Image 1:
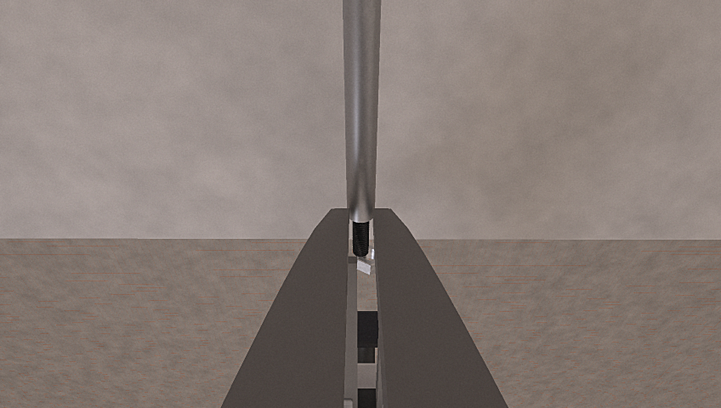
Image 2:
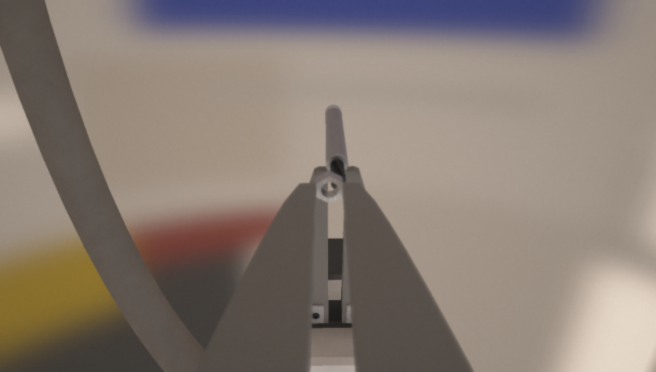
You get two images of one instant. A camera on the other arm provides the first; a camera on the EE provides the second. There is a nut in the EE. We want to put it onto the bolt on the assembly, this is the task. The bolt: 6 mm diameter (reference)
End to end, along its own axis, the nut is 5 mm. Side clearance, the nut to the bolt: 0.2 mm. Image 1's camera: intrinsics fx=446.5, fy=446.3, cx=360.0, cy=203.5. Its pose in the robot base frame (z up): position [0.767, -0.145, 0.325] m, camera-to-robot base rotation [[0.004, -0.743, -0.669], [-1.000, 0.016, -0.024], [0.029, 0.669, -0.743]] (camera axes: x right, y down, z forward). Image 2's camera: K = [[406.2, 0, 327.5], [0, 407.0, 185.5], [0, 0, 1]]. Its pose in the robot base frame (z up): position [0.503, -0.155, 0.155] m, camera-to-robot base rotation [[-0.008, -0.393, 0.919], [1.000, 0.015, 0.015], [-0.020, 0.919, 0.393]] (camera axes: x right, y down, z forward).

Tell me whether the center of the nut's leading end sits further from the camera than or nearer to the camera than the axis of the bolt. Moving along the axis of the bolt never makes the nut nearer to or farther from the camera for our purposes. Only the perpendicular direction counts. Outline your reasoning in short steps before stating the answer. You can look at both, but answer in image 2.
Image 2: leading end at (328, 183), bolt at (338, 183)
Image 1: leading end at (370, 254), bolt at (360, 251)
Let g be the gap along the axis, d the offset away from image 2's camera, and s the offset to the right in image 2
s ≈ -3.5 mm
In image 2 it looks -0.3 mm out along the axis: 0.44 g + 0.9 d + 0.02 s = -0.3
In image 1 it looks 1.0 mm out along the axis: 0.71 g + 0.71 d - 0.02 s = 1.0
Solving: g = 3.1 mm, d = -1.8 mm
Final answer: nearer
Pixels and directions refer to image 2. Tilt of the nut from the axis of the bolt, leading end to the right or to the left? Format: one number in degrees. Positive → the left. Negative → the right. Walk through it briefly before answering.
Leading end at (328, 183)
10 mm back along its center line: (330, 196)
If it were straight, that would be at (329, 196)
The difference has a component of 1.3 px to the right
At about 2.87 px/mm, that's 1.3 / 2.87 = 0.5 mm
Its tail end leans asin(0.5 / 10) = 3° that way, so its leading end points to the left
Final answer: +3
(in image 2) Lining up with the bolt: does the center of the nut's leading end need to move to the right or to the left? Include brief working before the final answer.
Leading end at (328, 183), bolt at (338, 183)
Gap along the axis ≈ 3.0 mm
Pushed straight on, it lands at (328, 180)
Its miss has a component of 9.4 px to the left
Scale that way ≈ 2.65 px/mm
Offset = 9.4 / 2.65 = 3.5 mm
Final answer: right
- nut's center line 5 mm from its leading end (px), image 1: (369, 264)
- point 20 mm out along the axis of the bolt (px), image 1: (360, 287)
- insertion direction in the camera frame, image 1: [0.00, -0.78, -0.63]
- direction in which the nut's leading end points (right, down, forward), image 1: [0.05, -0.80, -0.60]
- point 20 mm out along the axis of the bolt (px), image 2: (340, 209)
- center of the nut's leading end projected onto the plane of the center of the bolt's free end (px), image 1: (370, 248)
